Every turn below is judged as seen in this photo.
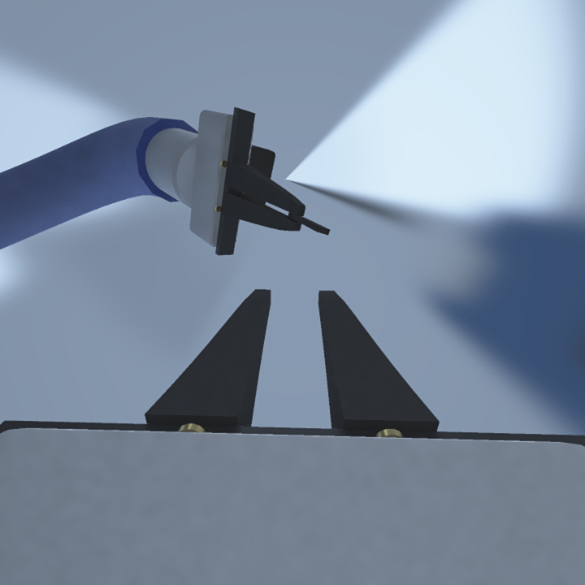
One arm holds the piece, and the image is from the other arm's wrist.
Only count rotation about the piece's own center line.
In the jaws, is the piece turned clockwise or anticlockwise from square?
clockwise
